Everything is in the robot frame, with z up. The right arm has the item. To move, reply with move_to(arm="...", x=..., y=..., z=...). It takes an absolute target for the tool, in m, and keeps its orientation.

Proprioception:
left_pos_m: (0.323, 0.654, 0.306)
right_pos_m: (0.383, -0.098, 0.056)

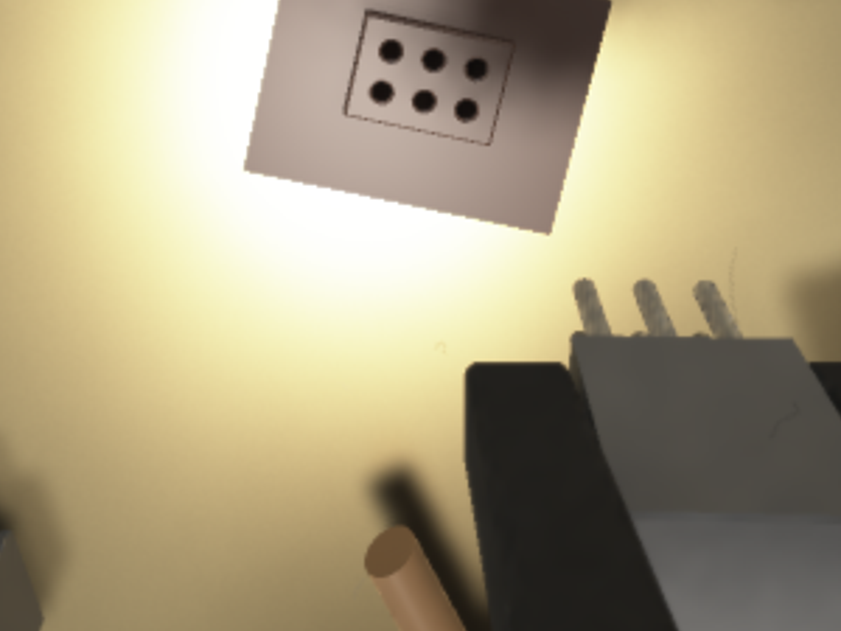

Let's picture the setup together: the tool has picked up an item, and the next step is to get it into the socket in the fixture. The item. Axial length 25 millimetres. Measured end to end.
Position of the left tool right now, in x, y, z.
(0.323, 0.654, 0.306)
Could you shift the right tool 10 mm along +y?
move_to(arm="right", x=0.383, y=-0.088, z=0.056)
